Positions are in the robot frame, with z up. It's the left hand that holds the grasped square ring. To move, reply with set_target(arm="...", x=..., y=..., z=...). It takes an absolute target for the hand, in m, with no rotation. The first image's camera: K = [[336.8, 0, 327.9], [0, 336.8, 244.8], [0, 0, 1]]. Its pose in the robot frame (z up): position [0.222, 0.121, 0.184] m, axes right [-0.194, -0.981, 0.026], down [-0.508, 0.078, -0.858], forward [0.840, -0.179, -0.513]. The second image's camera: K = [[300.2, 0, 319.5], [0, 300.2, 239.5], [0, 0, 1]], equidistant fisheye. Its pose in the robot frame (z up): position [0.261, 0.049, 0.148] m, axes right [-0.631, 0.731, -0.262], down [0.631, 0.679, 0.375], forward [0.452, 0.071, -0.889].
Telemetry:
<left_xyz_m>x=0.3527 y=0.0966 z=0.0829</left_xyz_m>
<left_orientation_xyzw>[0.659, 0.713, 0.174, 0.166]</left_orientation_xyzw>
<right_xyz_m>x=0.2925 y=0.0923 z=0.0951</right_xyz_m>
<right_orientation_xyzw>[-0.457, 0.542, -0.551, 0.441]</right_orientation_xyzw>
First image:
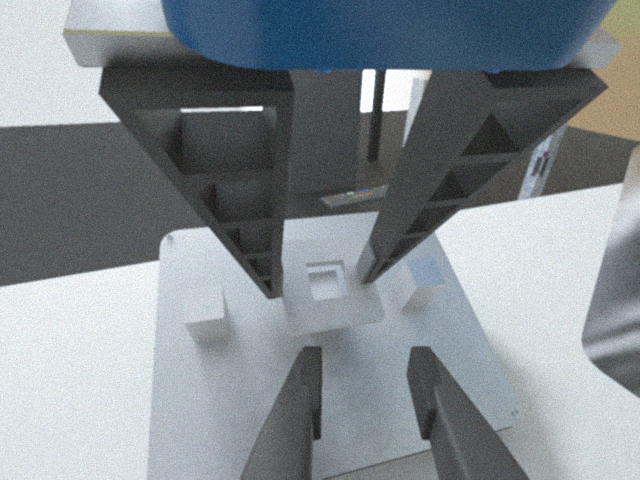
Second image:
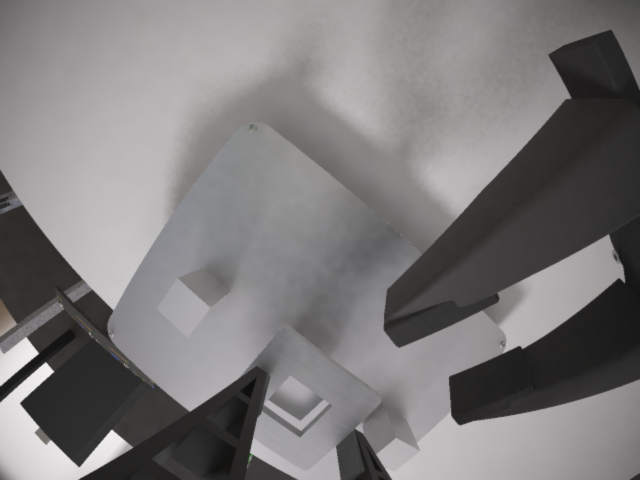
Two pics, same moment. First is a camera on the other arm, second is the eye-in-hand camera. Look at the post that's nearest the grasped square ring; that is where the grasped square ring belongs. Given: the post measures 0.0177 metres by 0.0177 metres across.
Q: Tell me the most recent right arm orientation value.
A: [-0.457, 0.542, -0.551, 0.441]
